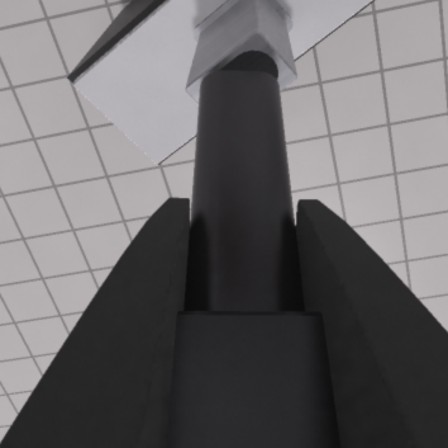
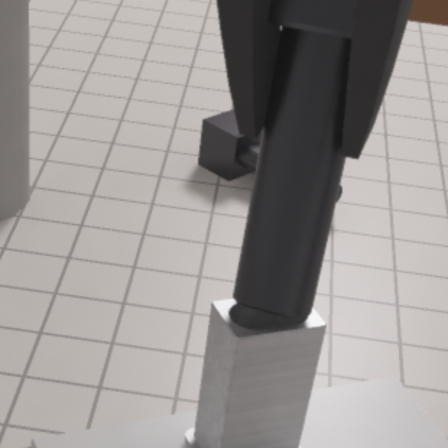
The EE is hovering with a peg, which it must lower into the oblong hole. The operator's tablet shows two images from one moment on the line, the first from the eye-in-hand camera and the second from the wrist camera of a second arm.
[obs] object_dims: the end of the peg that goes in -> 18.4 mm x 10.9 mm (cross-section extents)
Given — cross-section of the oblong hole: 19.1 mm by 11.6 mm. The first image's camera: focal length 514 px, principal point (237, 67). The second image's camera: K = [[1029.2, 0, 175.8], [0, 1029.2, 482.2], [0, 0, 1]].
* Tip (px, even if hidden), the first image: (239, 87)
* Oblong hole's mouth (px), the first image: (240, 83)
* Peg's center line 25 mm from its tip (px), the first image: (241, 172)
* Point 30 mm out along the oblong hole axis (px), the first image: (238, 152)
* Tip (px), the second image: (271, 306)
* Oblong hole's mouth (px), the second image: (269, 313)
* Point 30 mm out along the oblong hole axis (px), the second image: (291, 191)
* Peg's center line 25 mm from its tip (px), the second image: (294, 195)
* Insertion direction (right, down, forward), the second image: [-0.09, 0.72, 0.68]
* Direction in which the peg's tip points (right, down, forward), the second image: [-0.15, 0.88, 0.46]
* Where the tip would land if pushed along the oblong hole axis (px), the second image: (270, 312)
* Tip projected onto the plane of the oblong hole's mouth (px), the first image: (239, 84)

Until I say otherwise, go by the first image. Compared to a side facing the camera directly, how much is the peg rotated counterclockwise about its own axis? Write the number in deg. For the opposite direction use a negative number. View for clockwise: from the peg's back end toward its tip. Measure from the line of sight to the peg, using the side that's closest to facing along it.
-3

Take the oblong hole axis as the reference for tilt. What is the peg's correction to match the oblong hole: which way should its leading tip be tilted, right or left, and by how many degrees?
Right, 2 degrees

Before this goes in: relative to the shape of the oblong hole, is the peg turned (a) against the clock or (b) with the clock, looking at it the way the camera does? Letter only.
b

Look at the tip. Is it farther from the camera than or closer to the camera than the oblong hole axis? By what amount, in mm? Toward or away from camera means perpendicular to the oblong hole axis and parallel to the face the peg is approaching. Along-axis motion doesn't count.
0.3 mm farther

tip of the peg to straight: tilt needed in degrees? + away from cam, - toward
+16°

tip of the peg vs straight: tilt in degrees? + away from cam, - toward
-16°

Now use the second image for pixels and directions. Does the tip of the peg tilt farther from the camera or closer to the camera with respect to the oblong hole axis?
Closer

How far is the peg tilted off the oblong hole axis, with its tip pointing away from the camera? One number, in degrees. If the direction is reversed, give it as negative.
-16

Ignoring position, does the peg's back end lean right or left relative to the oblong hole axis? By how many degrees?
1° right
